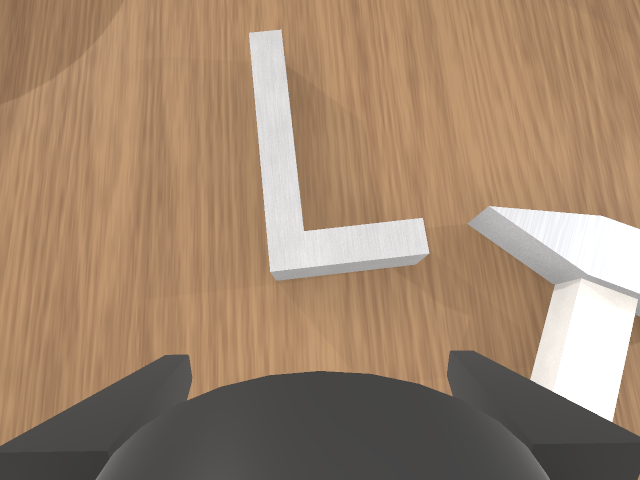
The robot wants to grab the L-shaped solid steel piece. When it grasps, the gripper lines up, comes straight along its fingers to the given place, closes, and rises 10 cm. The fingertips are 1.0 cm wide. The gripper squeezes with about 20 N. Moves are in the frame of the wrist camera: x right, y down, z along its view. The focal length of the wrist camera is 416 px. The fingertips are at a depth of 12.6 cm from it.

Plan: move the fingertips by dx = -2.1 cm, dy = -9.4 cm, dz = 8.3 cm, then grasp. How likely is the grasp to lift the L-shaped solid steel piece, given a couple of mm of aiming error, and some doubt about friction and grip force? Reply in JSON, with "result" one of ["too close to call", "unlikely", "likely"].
{"result": "too close to call"}

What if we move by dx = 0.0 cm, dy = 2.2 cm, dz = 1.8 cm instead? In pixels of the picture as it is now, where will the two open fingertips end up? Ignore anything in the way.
(206, 416) and (432, 412)

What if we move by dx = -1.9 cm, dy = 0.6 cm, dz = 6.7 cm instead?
(193, 335) and (361, 333)

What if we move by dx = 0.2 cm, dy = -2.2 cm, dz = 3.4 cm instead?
(224, 282) and (427, 279)

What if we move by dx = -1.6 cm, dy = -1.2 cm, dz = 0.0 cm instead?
(137, 328) and (394, 324)
